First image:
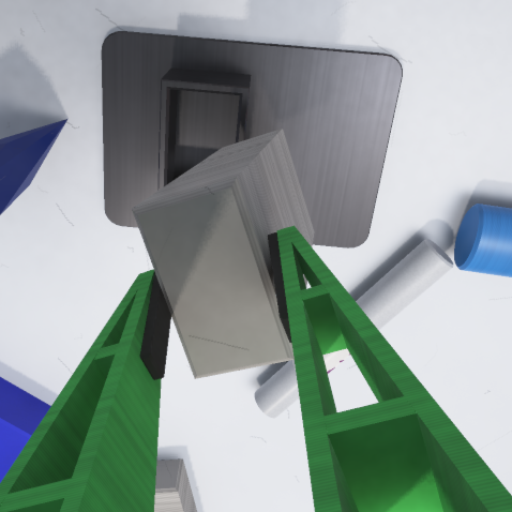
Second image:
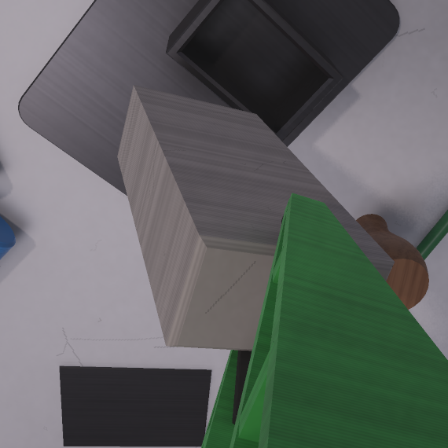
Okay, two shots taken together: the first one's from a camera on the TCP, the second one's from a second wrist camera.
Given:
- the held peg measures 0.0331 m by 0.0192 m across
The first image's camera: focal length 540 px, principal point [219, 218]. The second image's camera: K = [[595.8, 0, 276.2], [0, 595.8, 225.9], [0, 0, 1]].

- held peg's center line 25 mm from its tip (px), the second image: [208, 169]
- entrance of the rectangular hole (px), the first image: [201, 147]
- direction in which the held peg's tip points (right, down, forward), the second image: [-0.32, -0.46, 0.83]

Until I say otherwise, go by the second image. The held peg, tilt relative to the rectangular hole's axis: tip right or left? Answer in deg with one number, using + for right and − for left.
-12
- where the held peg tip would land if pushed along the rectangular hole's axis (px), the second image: [188, 112]
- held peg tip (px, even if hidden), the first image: [269, 188]
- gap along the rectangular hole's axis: 16.9 mm
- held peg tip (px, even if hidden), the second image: [187, 133]
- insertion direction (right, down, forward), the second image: [-0.11, -0.49, 0.87]
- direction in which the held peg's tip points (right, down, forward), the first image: [0.20, -0.26, 0.94]
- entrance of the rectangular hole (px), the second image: [257, 66]

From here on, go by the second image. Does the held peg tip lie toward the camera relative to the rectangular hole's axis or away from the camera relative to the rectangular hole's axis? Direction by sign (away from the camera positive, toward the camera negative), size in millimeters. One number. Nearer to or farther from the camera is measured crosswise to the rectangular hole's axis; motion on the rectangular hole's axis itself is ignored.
11.7

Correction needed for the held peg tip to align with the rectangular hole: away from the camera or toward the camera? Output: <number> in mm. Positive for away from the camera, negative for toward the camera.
-11.7
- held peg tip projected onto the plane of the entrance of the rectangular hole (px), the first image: [268, 170]
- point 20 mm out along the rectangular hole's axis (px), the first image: [194, 167]
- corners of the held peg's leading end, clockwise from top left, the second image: [136, 89], [249, 115], [232, 172], [122, 151]

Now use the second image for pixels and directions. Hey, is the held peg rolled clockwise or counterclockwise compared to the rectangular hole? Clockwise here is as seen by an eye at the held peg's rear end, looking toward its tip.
counterclockwise

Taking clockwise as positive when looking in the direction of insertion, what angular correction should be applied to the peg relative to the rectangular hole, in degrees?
24°
